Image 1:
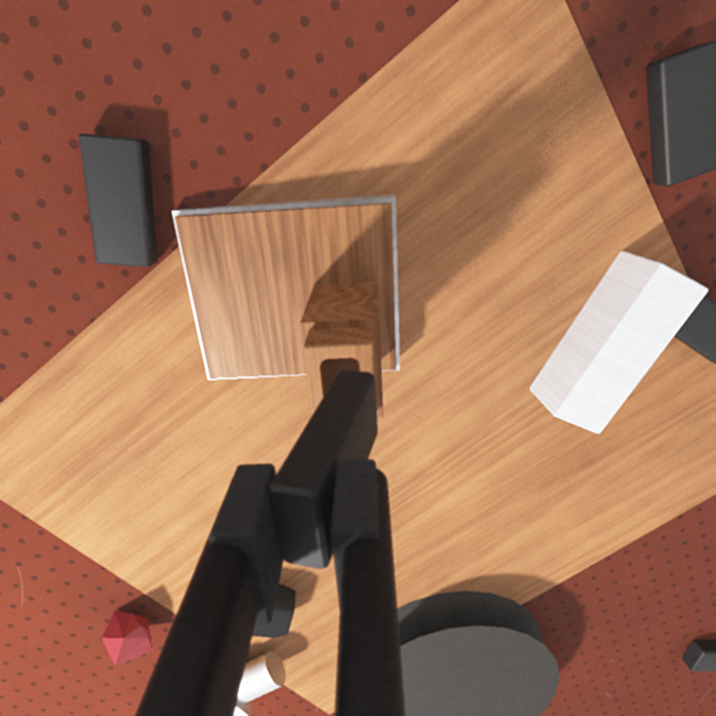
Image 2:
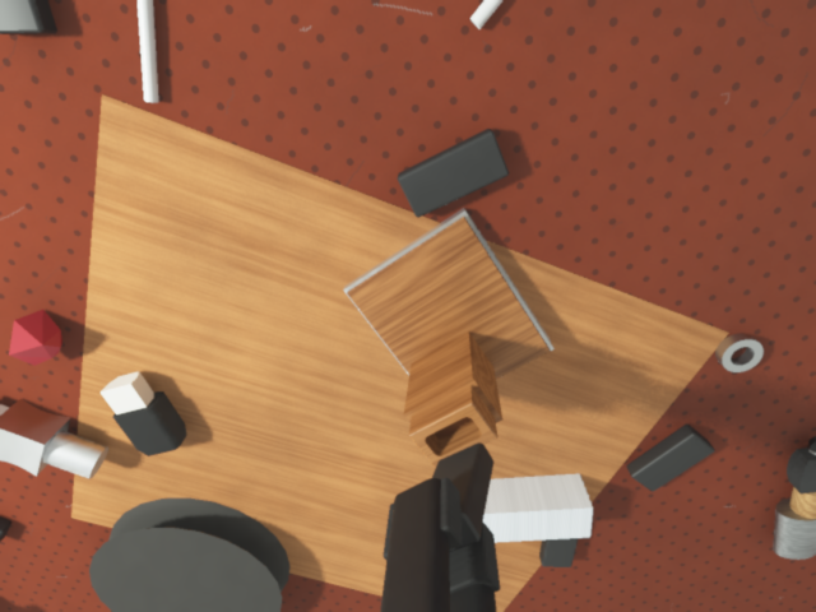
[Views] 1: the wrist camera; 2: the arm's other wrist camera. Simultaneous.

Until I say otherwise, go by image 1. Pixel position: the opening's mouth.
(342, 392)

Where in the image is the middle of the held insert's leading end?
(358, 402)

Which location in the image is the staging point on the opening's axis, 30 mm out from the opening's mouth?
(335, 470)

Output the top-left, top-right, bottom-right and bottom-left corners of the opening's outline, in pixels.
(318, 359), (359, 357), (363, 423), (325, 425)

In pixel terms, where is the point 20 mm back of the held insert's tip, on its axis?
(331, 460)

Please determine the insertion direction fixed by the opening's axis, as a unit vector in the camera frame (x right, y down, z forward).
[0.01, -0.41, 0.91]

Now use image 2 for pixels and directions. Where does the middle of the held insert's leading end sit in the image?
(465, 461)

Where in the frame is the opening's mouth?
(453, 437)

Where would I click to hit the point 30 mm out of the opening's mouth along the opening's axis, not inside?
(453, 506)

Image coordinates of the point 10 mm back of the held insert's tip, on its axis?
(460, 478)

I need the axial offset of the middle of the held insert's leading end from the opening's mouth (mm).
9 mm

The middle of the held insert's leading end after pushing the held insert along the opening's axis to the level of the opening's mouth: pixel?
(464, 443)

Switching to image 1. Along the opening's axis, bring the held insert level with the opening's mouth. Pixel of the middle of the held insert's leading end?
(359, 384)

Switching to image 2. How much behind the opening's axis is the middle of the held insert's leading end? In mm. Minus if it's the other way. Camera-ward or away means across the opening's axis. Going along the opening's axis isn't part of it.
+3

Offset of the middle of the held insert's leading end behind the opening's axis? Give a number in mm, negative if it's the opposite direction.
+3

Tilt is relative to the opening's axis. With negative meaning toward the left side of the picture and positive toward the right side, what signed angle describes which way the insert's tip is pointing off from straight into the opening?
+10°

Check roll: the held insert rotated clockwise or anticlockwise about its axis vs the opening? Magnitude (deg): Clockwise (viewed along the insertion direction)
0°

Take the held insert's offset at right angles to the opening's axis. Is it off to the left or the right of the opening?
right

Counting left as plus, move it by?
4 mm

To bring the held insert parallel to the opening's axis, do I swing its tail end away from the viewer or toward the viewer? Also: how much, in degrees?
Away, 11°

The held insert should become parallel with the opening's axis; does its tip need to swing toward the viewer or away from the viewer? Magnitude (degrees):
Toward, 11°

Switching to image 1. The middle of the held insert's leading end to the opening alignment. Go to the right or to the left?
Left
